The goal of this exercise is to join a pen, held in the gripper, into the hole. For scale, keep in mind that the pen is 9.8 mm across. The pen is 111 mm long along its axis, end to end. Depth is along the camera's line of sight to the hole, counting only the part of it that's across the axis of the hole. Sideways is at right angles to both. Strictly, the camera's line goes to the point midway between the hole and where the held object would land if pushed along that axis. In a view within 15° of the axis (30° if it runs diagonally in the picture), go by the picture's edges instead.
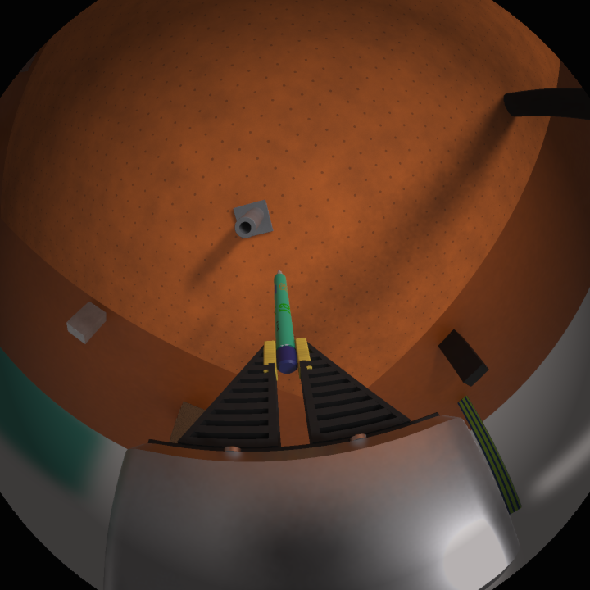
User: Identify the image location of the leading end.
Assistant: [279, 269]
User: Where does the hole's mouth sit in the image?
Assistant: [245, 227]
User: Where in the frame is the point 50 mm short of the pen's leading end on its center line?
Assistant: [281, 299]
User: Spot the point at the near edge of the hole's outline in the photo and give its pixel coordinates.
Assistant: [247, 222]
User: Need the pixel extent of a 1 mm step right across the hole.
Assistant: 1.2
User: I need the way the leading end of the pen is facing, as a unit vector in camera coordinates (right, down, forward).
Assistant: [-0.09, -0.50, 0.86]
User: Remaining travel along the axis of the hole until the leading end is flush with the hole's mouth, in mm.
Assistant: Hard to tell from this far: about 0 to 18 mm. A closer look would settle it.
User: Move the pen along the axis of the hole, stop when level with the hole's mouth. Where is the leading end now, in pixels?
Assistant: [279, 268]
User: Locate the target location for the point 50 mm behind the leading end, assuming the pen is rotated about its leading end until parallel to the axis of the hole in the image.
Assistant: [277, 298]
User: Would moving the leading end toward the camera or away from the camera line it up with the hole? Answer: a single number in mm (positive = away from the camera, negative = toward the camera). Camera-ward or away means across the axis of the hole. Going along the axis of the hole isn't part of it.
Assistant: -26.1
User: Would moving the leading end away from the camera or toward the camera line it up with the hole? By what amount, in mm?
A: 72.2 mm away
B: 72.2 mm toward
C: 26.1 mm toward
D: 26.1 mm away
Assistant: C
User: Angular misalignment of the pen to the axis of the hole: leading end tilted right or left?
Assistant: Left
